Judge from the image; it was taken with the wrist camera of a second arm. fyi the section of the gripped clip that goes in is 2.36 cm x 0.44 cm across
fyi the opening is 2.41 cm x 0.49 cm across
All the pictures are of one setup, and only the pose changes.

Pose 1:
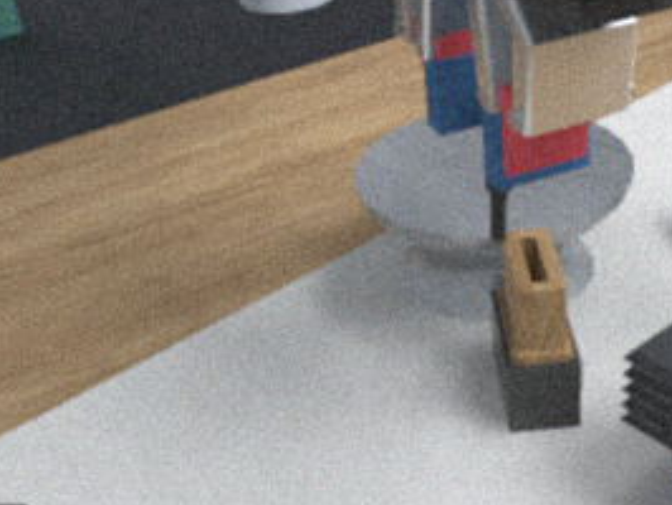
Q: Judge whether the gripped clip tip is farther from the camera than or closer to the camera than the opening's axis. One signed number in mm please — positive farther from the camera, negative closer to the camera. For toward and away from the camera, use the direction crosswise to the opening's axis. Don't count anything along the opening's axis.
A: 7
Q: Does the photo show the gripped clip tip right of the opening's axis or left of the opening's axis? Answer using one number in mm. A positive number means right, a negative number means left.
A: -10
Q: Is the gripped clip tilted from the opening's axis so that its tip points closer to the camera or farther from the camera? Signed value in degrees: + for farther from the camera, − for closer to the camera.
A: 11
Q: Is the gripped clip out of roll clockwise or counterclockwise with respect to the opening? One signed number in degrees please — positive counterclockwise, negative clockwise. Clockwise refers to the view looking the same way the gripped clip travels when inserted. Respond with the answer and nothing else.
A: -6

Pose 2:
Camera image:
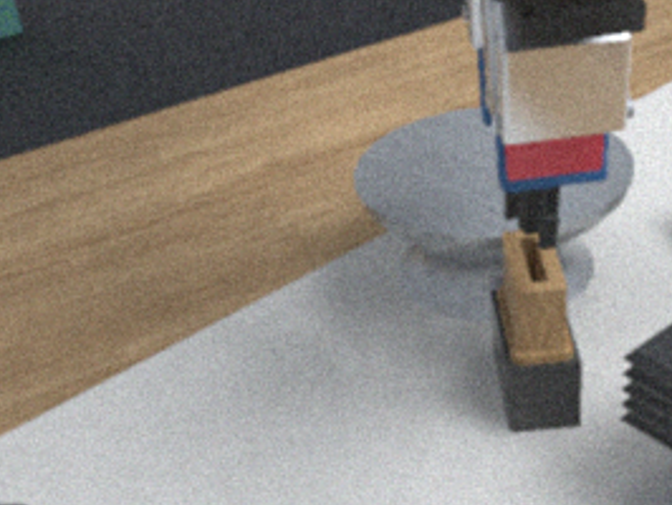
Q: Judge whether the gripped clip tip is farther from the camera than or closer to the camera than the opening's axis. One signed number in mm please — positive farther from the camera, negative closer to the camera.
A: -6
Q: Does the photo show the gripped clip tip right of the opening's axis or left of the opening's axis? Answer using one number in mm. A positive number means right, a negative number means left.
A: -1
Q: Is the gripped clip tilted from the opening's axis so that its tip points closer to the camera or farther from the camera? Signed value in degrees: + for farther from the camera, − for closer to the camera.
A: -3
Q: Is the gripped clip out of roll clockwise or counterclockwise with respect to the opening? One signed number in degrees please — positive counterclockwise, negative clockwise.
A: 21

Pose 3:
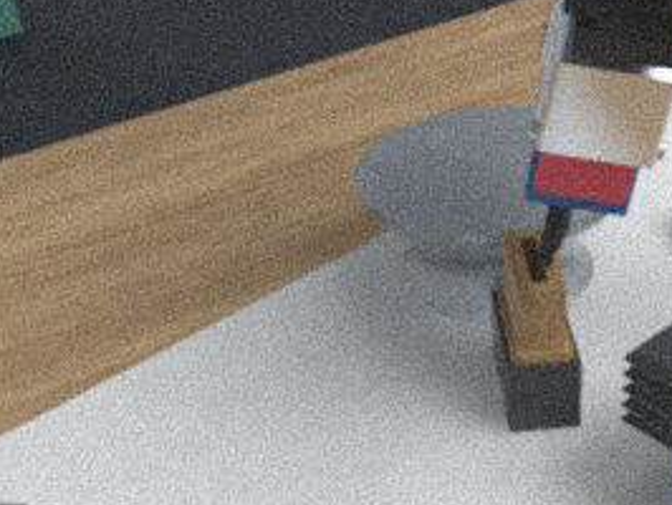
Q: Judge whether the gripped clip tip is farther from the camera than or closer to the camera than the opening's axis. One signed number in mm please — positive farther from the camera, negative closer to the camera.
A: 1
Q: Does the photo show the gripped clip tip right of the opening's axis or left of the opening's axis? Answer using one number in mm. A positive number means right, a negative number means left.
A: 5
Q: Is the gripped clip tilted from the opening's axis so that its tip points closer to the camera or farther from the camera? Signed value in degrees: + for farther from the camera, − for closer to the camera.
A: -2
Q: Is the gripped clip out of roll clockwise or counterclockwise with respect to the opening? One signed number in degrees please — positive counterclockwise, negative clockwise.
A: -23

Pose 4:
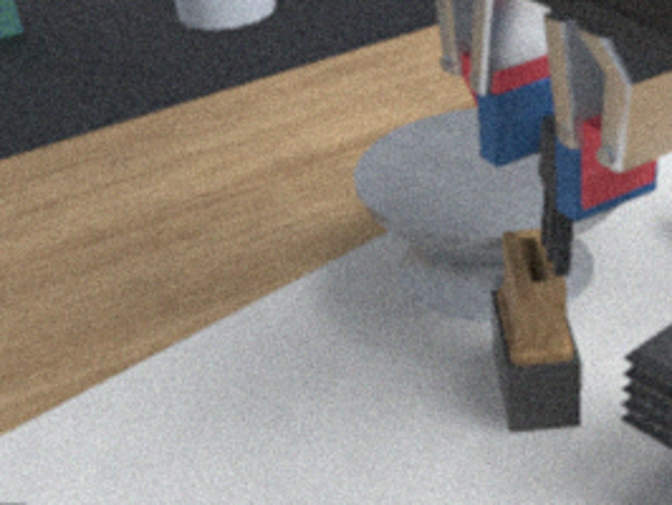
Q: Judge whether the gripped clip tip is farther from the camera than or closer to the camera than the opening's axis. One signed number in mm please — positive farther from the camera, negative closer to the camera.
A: -3
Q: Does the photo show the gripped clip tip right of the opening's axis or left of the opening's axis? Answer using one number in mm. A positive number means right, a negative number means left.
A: 6
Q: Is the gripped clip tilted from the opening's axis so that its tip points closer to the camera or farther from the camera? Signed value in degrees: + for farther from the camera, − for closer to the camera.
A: -6
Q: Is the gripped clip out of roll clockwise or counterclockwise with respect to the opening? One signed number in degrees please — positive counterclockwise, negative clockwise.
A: 1

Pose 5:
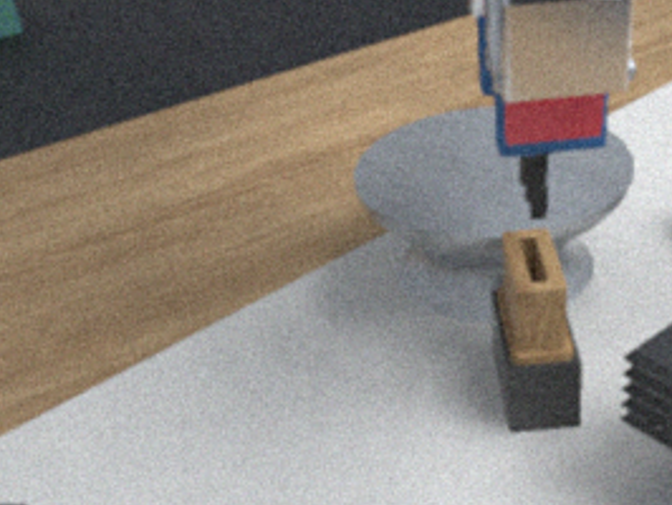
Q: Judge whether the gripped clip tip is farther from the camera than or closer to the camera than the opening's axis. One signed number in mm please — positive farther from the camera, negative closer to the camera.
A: 0
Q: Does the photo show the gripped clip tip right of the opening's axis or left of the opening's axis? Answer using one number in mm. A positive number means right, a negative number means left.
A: 0
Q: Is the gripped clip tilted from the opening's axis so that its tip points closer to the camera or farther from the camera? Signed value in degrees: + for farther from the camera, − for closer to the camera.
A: 0
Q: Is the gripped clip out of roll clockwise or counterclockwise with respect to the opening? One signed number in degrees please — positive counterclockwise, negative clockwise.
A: 0

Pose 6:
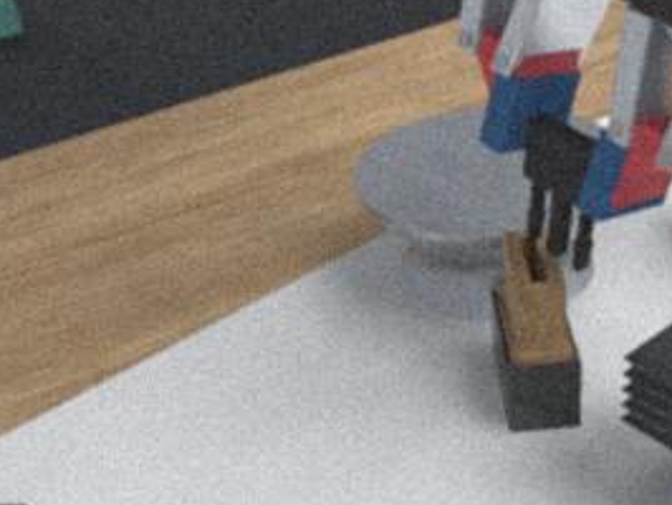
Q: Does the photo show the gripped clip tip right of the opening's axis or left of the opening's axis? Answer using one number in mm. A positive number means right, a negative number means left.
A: 6
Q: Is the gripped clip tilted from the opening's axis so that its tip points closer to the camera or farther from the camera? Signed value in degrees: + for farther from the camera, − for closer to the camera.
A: 1
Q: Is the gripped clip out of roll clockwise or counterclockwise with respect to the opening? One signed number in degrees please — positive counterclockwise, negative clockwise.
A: 33

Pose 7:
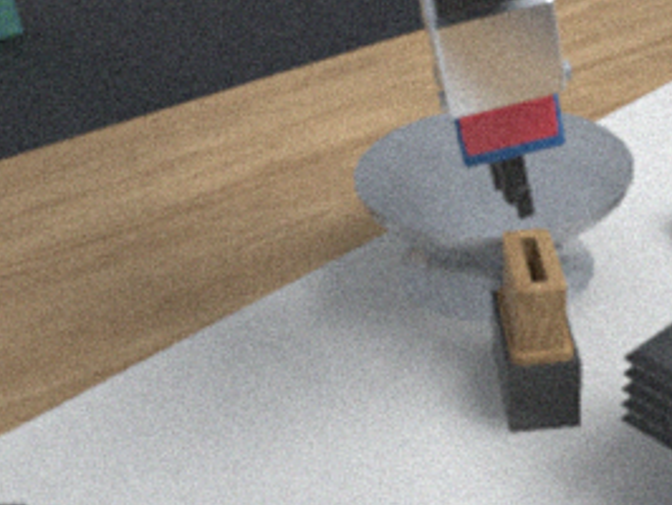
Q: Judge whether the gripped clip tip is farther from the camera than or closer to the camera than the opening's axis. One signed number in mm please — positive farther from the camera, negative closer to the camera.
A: 6
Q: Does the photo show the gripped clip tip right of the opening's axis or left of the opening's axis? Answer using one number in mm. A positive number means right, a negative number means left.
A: -5
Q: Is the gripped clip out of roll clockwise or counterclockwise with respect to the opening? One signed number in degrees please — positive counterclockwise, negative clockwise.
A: 13

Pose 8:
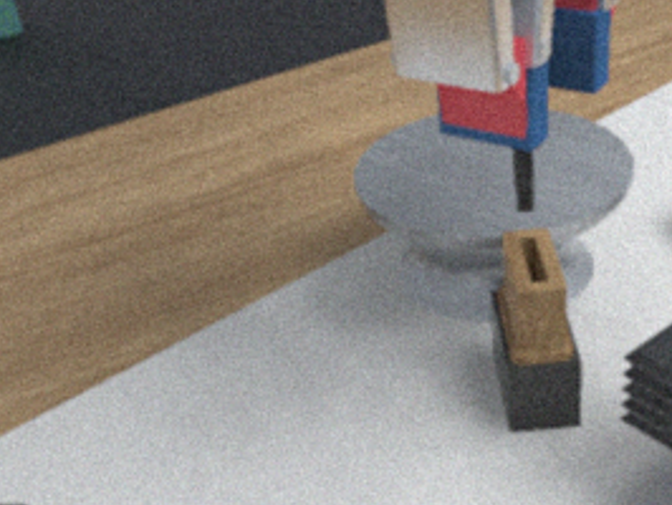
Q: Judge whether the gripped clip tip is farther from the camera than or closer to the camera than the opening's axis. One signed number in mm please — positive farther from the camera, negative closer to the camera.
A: -1
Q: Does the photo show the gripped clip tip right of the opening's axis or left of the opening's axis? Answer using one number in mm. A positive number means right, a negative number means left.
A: -3
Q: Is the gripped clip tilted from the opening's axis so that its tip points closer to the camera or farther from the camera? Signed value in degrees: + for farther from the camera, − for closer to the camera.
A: 5
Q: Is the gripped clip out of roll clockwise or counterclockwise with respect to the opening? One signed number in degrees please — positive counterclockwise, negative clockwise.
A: -5
